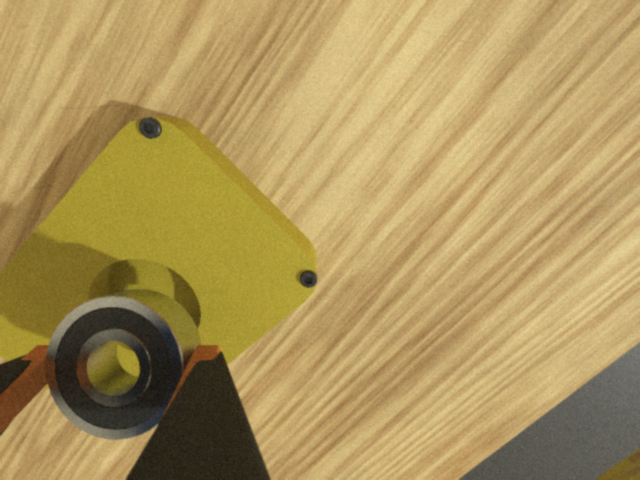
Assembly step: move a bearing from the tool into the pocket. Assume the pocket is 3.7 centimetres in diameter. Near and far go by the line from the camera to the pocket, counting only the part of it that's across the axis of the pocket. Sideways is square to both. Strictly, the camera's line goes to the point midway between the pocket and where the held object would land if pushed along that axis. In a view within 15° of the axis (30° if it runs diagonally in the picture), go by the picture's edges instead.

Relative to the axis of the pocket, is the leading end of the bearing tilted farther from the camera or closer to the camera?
farther
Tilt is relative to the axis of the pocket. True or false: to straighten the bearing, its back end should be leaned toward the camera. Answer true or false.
false
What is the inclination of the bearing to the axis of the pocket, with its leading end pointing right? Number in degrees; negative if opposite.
16
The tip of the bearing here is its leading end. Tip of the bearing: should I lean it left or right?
Left.
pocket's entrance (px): (145, 309)
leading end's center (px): (140, 352)
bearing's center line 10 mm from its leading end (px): (118, 364)
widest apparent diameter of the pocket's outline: 116 px
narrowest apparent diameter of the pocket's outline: 91 px
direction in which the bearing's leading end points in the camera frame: [0.07, 0.00, 1.00]
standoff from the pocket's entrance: 18.4 mm
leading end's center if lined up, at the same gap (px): (116, 344)
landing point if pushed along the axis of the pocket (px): (165, 316)
